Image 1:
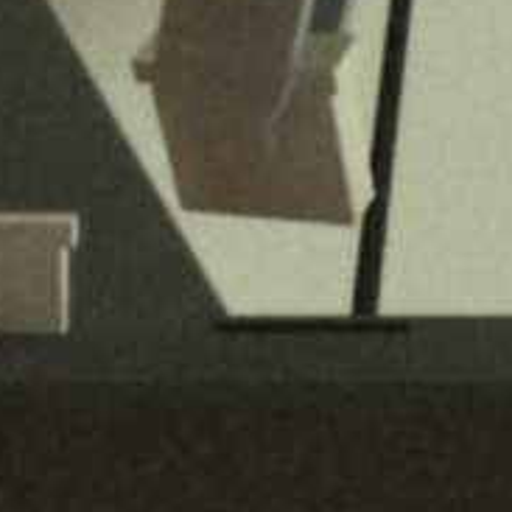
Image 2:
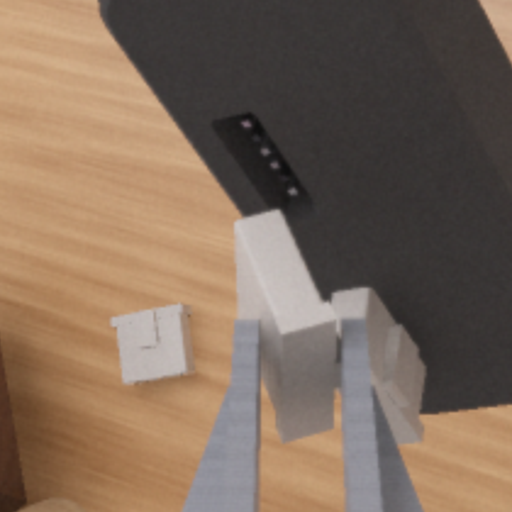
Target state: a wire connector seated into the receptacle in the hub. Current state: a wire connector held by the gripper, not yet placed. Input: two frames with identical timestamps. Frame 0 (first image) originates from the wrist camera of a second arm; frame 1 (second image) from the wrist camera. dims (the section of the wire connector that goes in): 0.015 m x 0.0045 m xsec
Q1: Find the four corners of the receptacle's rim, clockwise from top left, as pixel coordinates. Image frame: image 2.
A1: [208, 121], [253, 111], [323, 216], [280, 224]

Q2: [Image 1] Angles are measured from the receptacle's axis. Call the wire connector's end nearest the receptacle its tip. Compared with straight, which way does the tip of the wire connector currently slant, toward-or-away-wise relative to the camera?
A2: Away from the camera

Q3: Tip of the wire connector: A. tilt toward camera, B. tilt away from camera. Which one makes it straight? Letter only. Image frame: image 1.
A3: A

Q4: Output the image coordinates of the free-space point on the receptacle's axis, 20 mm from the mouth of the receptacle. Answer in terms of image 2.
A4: [225, 336]

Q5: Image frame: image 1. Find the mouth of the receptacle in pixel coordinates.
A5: [311, 327]

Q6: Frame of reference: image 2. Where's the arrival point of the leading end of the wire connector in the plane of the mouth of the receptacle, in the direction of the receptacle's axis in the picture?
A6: [276, 188]

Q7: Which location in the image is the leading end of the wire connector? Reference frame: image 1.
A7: [276, 204]

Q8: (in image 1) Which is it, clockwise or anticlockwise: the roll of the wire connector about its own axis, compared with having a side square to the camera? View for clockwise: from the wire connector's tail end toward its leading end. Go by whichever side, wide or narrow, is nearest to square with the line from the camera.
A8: clockwise

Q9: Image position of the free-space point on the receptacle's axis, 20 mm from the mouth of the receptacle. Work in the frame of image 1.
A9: [312, 72]

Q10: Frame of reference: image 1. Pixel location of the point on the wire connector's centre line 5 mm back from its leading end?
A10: [265, 151]

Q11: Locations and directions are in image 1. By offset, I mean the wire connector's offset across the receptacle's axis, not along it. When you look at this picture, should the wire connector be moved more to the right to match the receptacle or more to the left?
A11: right

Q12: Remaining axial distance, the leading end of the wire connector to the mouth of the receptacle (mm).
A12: 9.7 mm

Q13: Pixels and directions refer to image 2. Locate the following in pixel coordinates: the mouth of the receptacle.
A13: [267, 170]

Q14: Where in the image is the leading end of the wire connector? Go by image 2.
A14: [258, 265]

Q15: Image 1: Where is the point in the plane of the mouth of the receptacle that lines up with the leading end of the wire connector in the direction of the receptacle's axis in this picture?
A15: [276, 326]

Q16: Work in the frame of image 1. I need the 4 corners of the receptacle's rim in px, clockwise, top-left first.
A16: [213, 321], [405, 321], [412, 333], [213, 333]

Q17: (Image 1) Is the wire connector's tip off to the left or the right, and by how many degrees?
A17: The right, 10°

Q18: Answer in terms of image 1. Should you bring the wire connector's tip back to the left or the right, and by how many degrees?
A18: The left, 10°

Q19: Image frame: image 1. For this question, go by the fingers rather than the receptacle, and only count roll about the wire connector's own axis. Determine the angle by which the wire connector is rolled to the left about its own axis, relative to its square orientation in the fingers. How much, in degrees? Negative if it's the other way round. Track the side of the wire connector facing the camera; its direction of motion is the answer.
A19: +1

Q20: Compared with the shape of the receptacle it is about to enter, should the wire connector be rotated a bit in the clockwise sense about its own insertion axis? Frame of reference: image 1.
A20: No

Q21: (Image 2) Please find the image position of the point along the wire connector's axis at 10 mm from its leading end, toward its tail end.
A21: [292, 346]
